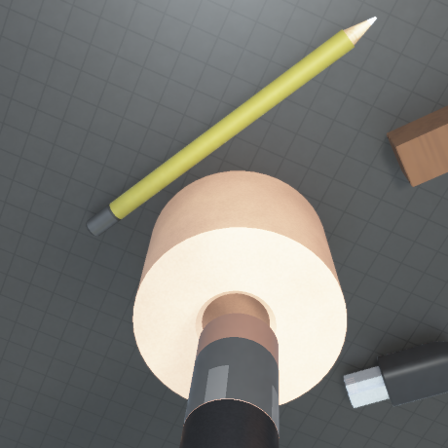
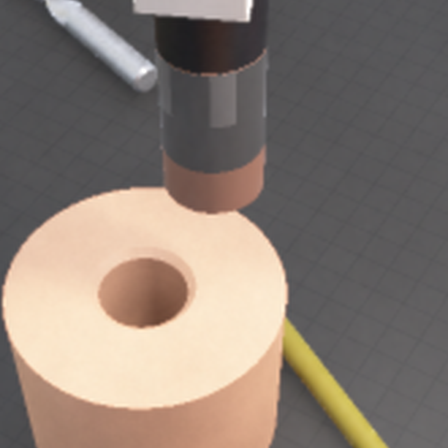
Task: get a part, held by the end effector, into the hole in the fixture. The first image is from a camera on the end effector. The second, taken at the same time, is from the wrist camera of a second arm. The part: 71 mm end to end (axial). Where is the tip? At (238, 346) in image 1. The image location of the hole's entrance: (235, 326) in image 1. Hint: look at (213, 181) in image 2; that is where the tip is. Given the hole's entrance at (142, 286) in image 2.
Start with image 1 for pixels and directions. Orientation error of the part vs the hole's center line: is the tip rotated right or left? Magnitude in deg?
right, 3°

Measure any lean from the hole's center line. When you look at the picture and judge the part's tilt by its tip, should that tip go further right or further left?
The tip should go further left.

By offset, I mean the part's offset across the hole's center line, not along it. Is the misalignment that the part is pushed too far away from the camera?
No

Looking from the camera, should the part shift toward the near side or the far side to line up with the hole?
Far side
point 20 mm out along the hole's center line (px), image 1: (236, 362)
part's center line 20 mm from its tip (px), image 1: (234, 395)
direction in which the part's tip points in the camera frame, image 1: [0.11, -0.41, 0.90]
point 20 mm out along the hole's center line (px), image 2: (138, 230)
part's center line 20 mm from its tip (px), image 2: (212, 104)
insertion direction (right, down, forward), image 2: [0.02, 0.56, 0.83]
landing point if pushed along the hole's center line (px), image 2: (213, 295)
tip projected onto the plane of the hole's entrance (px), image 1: (237, 278)

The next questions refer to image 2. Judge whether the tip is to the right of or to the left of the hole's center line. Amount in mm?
right, 17.0 mm

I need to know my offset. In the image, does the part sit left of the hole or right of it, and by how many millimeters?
Right of it, 17.0 mm

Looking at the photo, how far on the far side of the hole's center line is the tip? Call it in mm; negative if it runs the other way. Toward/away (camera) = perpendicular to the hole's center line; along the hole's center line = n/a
-3.5

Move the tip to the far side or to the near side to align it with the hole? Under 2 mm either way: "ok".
far side
